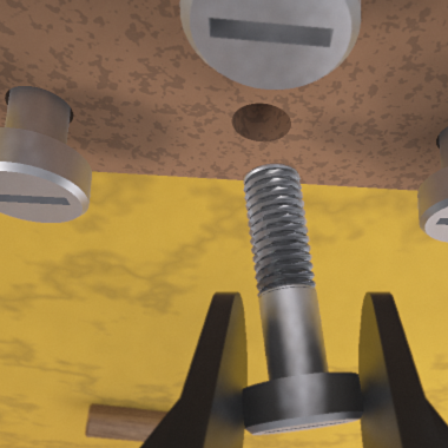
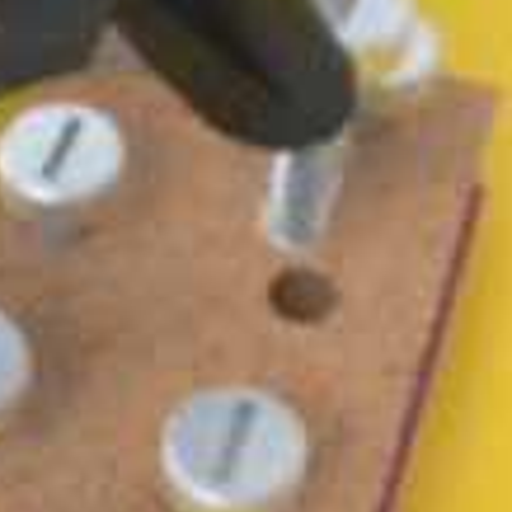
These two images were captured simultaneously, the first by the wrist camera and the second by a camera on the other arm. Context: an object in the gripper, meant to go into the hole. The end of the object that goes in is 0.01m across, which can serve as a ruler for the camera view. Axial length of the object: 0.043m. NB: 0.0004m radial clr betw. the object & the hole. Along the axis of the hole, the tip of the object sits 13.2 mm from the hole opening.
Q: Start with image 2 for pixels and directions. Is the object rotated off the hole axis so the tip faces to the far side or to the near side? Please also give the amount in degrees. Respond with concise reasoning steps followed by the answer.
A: Tip at (291, 226)
30 mm back along its center line: (329, 72)
If it were straight, that would be at (315, 90)
The difference has a component of 22.1 px to the far side
At about 5.39 px/mm, that's 22.1 / 5.39 = 4.1 mm
Its back end leans asin(4.1 / 30) = 8° that way, so its tip points to the near side
Answer: 8 degrees to the near side

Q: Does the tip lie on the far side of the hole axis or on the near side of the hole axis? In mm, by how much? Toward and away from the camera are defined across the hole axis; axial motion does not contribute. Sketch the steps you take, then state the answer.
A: Image 2: tip at (291, 226), hole at (301, 295)
Image 1: tip at (271, 177), hole at (261, 123)
Let g be the gap along the axis, d the offset away from image 2's camera, and s the offset to the right in image 2
s ≈ -3.4 mm
In image 2 it looks 9.6 mm out along the axis: 0.6 g + 0.8 d + 0.01 s = 9.6
In image 1 it looks 8.5 mm out along the axis: 0.8 g - 0.07 d + 0.59 s = 8.5
Solving: g = 13.3 mm, d = 2.1 mm
Answer: 2.1 mm to the far side

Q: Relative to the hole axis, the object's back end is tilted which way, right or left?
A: Right
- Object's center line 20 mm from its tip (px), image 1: (286, 288)
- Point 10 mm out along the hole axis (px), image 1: (260, 172)
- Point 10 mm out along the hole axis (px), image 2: (309, 255)
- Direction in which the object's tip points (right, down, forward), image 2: [-0.17, 0.73, 0.66]
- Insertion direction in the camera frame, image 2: [-0.10, 0.65, 0.76]
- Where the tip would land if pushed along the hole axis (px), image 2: (282, 279)
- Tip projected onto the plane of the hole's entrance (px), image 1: (272, 110)

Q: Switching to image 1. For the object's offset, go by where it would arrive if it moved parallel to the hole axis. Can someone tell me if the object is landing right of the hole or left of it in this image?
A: It's landing right of it.

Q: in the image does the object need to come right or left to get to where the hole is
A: left
